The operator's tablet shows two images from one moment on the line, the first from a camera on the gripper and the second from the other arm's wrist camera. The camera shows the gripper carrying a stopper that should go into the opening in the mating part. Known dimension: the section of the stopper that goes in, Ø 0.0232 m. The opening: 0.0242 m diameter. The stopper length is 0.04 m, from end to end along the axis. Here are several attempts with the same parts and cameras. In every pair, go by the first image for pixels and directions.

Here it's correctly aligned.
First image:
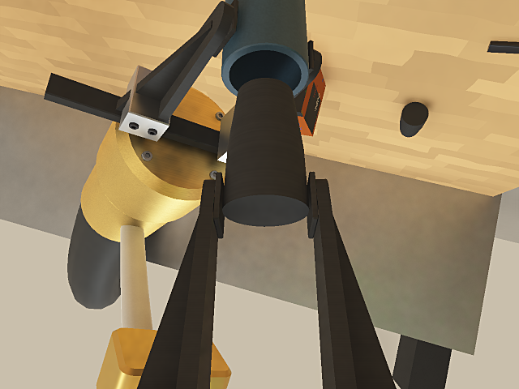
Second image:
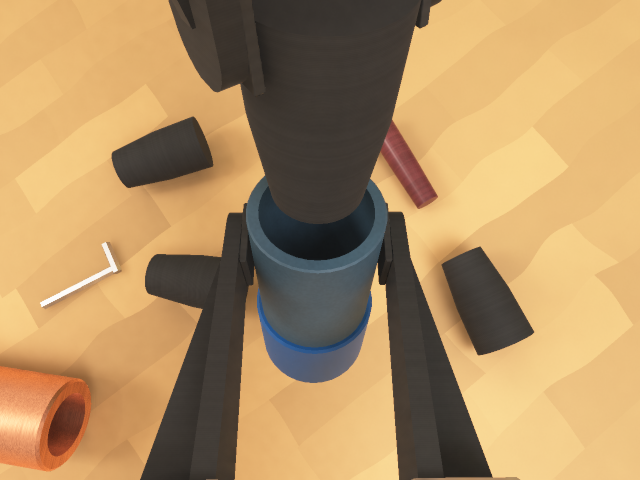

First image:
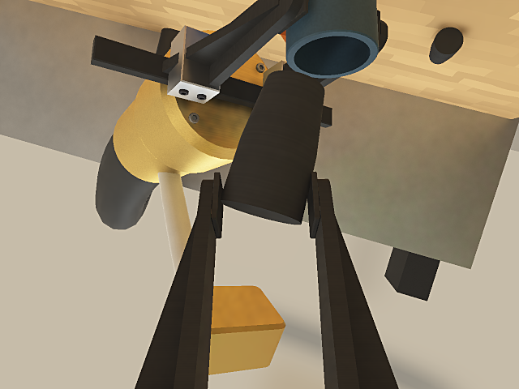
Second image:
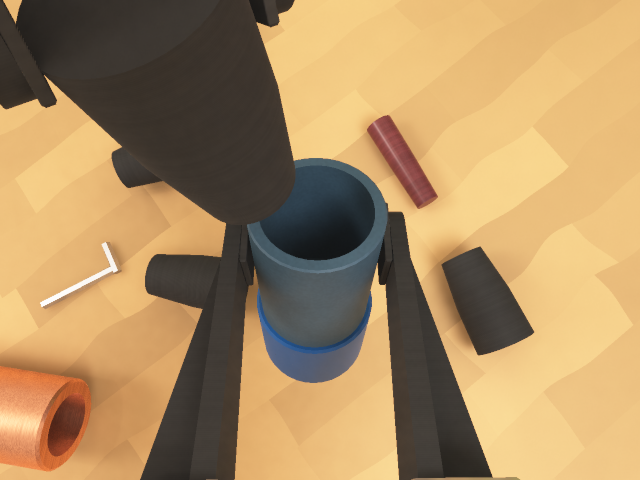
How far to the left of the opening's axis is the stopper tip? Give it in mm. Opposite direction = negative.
11.3

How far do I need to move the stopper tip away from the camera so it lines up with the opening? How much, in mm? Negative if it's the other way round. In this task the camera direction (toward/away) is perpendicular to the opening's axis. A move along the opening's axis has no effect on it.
6.6
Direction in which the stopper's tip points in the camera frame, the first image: [0.27, -0.95, 0.15]

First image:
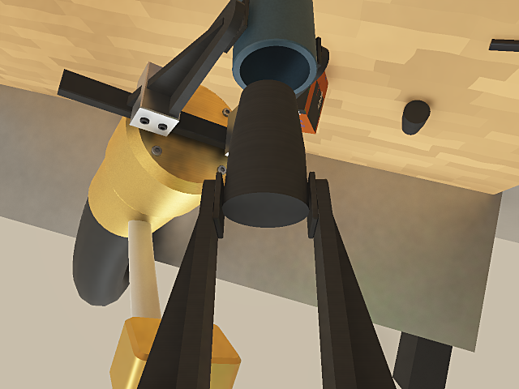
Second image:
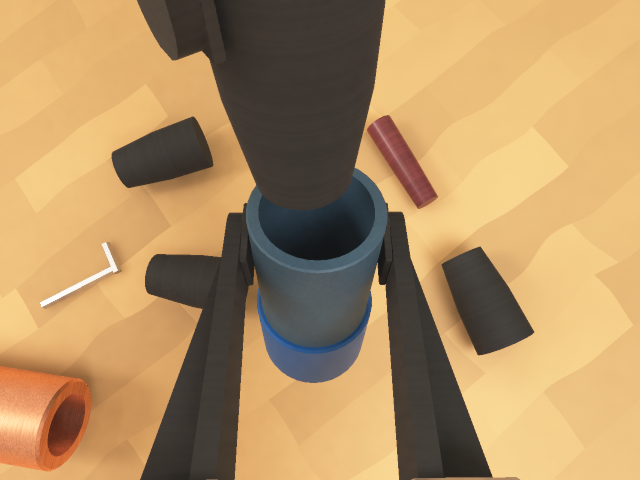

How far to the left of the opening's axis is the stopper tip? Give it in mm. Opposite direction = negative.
2.3

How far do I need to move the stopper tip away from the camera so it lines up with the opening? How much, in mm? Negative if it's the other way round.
1.4
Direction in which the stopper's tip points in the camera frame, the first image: [0.03, -0.90, 0.44]
